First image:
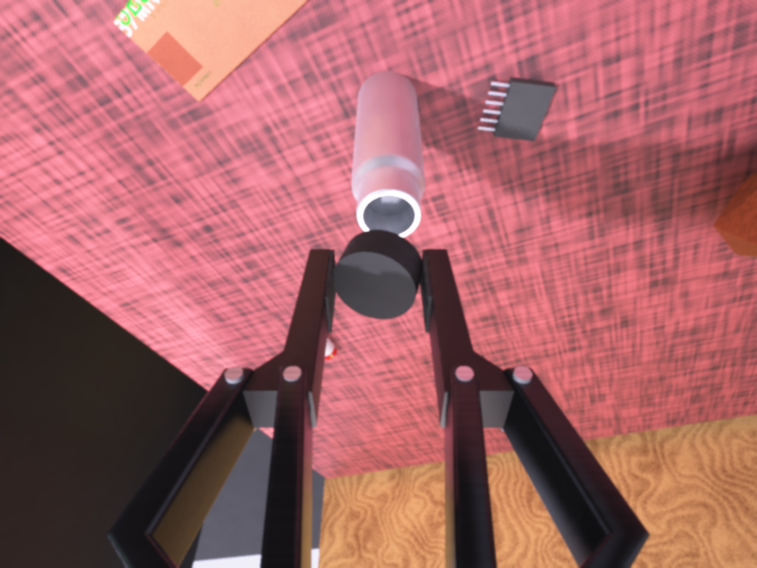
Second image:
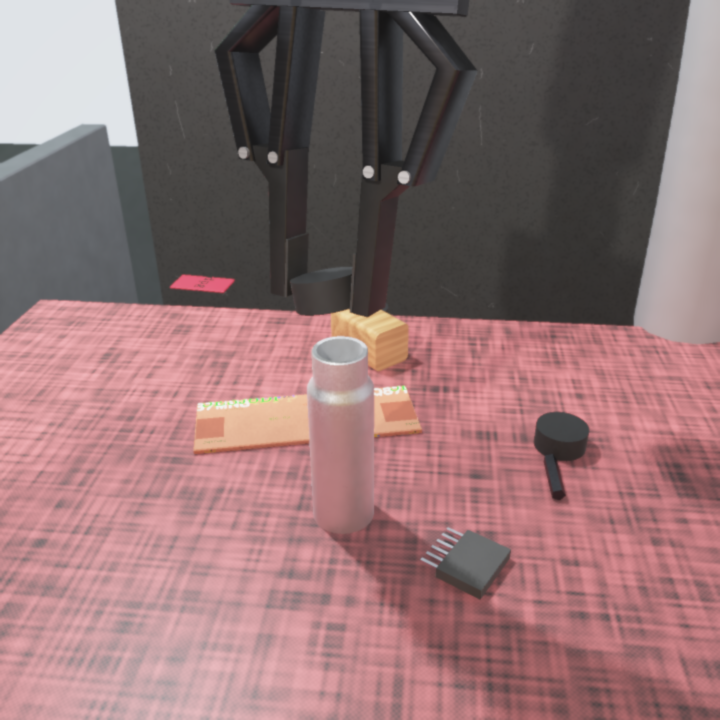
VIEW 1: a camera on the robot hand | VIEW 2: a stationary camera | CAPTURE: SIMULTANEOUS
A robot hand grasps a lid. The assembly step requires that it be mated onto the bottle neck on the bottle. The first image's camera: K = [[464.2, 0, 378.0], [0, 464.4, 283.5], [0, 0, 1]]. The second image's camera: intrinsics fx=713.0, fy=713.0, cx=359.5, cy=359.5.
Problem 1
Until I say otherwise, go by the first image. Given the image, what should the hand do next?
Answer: Swing the lid's rear end 14° right and 8° farther from the camera, pivoting on its leading end. Shift the lid 2.2 mm right and 3.7 mm closer to the camera. Then guide it straight on.
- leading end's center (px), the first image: x=383, y=263
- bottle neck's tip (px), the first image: x=388, y=216
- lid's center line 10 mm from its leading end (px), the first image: x=376, y=280
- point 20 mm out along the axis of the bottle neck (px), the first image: x=389, y=250
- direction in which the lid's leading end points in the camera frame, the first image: [0.26, -0.62, 0.74]
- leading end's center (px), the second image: x=330, y=306
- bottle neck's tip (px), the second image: x=339, y=349
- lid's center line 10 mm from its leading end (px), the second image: x=326, y=284
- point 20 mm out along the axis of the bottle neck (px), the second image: x=338, y=310
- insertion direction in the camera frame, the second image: [0.01, 0.86, 0.50]
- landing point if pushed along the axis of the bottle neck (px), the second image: x=331, y=351
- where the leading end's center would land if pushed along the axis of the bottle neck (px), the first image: x=383, y=223
